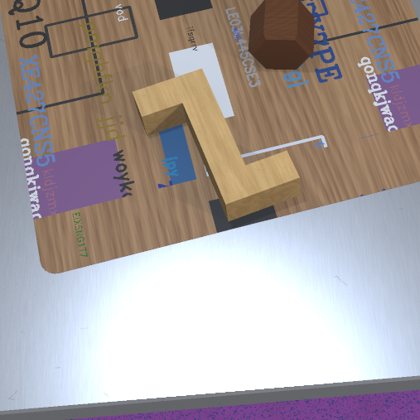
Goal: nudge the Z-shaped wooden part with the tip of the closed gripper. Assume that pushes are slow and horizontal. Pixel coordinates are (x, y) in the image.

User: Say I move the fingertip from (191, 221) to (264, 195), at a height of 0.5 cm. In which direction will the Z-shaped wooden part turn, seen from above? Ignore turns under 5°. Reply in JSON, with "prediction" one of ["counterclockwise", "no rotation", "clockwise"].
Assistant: {"prediction": "counterclockwise"}
